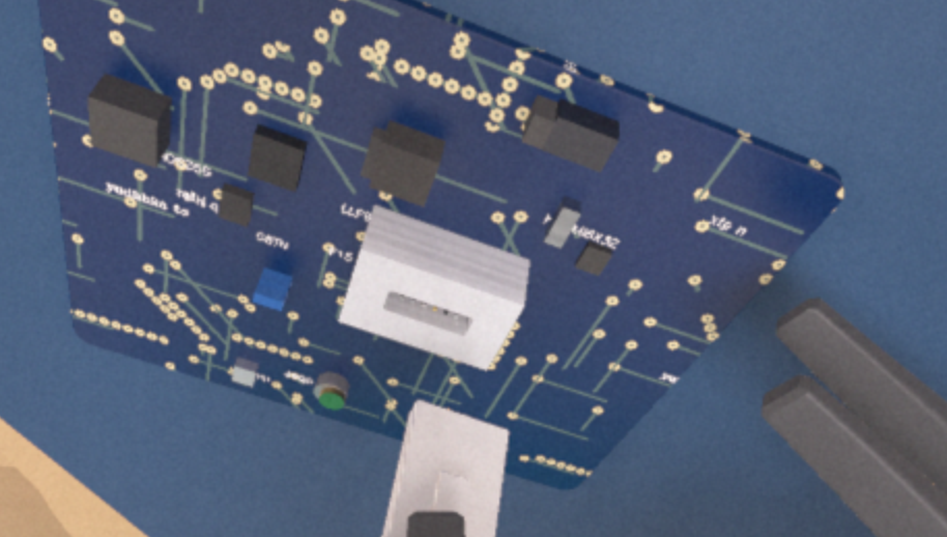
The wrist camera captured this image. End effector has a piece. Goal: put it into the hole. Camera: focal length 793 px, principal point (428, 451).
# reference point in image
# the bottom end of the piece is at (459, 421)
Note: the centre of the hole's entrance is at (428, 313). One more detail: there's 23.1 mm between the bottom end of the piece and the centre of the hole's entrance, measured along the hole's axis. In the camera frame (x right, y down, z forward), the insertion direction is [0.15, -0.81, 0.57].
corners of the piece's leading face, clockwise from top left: (417, 398), (509, 429), (498, 443), (409, 413)
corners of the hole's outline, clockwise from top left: (389, 289), (474, 318), (465, 336), (382, 308)
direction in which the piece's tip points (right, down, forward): [0.16, -0.82, 0.55]
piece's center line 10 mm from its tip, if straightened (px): (450, 475)
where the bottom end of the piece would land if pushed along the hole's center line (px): (477, 315)
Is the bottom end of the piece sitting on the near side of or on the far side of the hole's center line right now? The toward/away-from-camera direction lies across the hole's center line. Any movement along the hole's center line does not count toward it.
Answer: near side
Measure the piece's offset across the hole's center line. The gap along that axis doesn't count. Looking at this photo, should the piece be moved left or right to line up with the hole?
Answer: It should be moved left.
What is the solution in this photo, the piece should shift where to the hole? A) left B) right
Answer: A
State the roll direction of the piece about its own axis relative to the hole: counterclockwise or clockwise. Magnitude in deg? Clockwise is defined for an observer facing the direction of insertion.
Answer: 2 degrees clockwise
